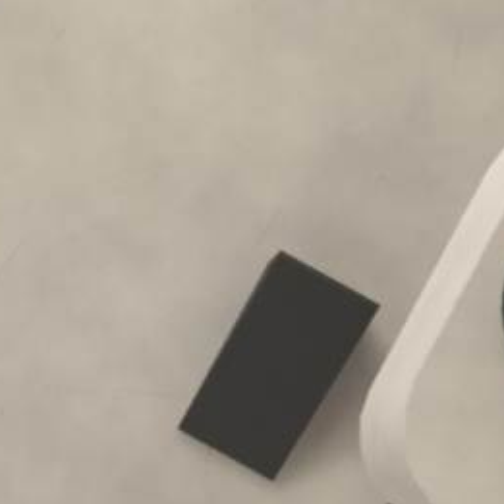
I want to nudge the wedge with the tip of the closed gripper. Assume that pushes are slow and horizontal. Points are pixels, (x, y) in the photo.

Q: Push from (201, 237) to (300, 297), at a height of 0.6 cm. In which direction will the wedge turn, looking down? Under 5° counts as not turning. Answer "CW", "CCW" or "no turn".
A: CW
